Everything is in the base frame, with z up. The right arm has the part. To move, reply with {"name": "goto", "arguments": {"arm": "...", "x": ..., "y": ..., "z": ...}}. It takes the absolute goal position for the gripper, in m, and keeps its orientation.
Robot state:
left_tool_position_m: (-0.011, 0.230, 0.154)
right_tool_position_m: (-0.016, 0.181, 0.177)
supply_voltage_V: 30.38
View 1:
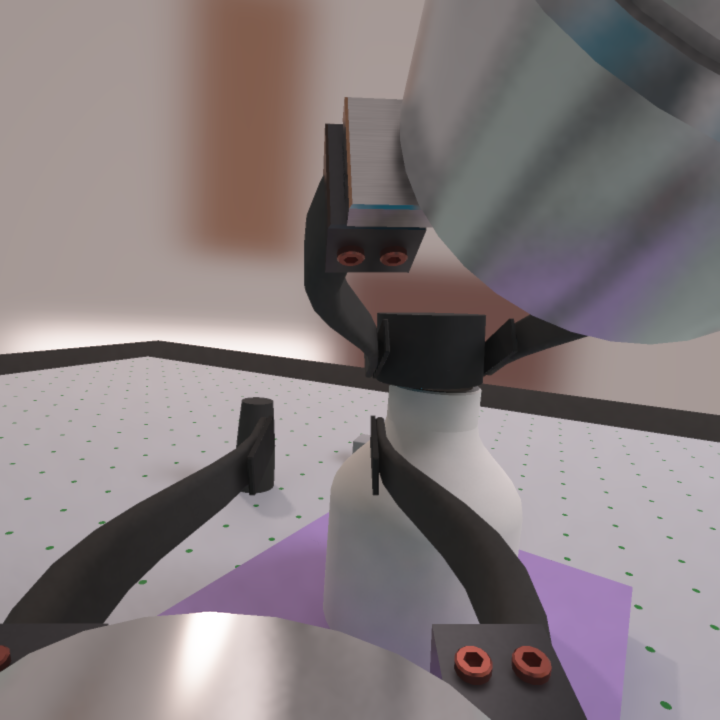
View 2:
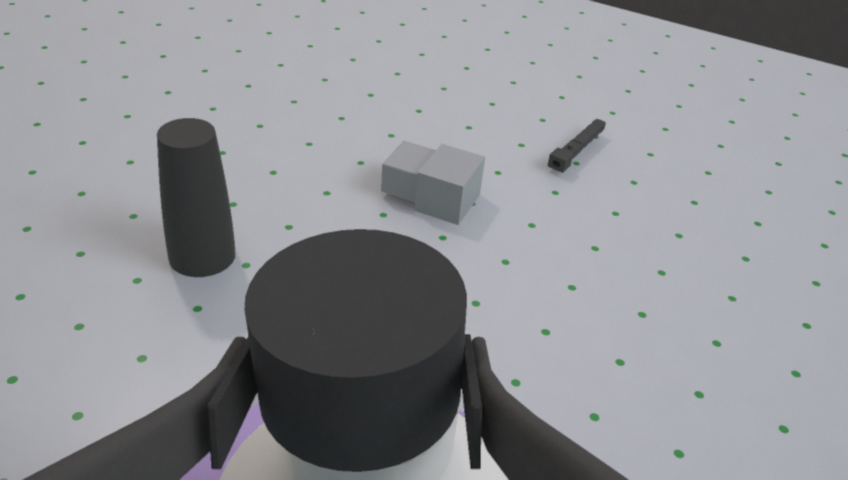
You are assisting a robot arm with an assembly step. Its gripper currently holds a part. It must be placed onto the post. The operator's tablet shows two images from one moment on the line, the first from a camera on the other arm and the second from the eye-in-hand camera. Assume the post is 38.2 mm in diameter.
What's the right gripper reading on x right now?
-0.016
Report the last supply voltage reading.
30.38 V
